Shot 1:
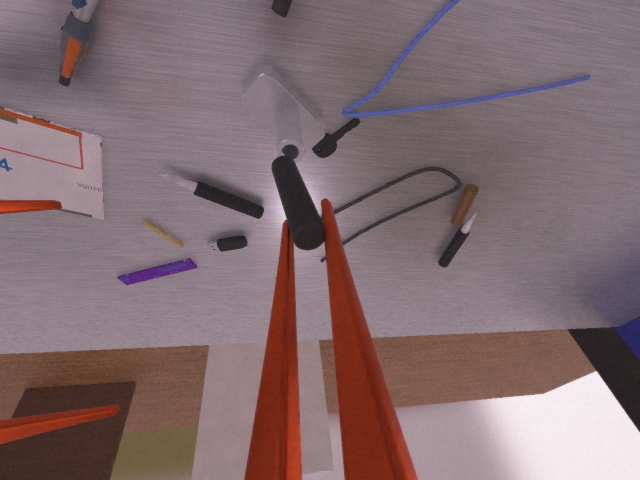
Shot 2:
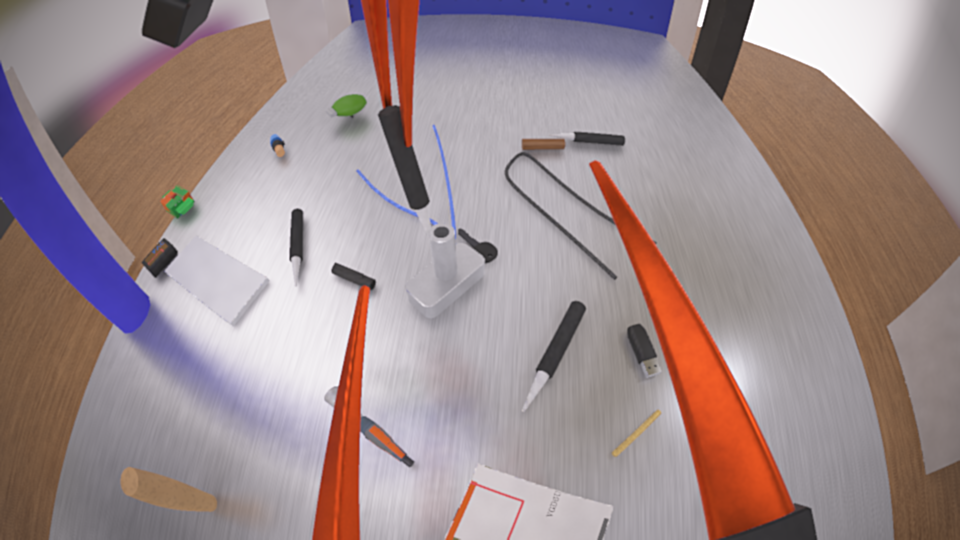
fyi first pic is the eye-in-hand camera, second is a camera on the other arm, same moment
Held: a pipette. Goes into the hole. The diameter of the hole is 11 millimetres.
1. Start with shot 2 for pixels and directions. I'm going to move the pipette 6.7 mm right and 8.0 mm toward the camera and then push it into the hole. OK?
No. That move goes the wrong way. Tilt the pipette's tail end 8° right and 9° toward the camera, pivoting on its tip. Move the pipette 6.7 mm right and 8.0 mm away from the camera. Then slide it straight in.
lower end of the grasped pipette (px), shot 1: [275, 145]
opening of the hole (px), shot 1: [290, 152]
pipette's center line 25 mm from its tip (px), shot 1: [281, 162]
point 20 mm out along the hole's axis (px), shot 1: [291, 171]
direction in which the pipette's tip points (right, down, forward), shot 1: [-0.25, -0.60, 0.76]
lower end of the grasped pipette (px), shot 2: [432, 241]
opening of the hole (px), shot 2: [441, 232]
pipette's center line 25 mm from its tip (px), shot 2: [422, 211]
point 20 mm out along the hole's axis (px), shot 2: [438, 210]
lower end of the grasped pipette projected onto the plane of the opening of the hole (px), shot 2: [432, 242]
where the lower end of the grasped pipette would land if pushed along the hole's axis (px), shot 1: [275, 144]
